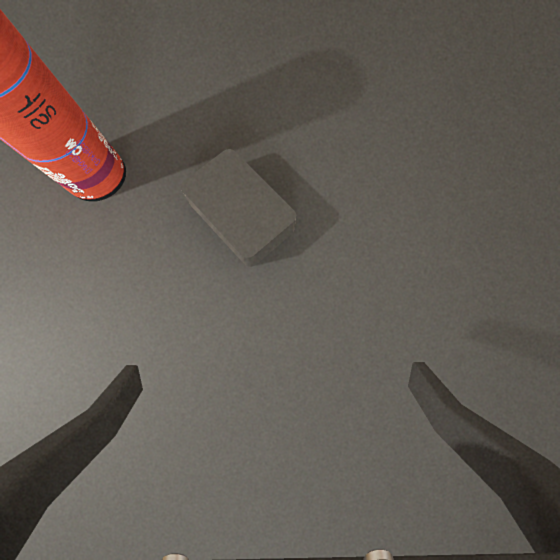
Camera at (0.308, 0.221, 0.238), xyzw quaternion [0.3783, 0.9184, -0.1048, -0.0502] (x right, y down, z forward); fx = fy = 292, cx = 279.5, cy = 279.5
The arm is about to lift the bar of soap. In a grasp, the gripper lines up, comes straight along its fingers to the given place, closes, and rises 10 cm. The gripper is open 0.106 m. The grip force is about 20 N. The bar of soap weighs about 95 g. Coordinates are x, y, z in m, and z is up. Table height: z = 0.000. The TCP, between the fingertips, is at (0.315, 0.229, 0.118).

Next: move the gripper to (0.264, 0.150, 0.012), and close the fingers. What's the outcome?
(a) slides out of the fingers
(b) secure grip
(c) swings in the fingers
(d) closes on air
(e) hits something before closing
a

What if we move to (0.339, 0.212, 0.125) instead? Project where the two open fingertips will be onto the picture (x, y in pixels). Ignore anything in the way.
(50, 394) and (343, 391)

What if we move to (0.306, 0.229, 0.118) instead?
(159, 360) and (425, 357)

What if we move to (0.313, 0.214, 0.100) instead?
(141, 346) and (371, 344)

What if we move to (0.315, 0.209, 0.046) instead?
(171, 344) and (337, 343)
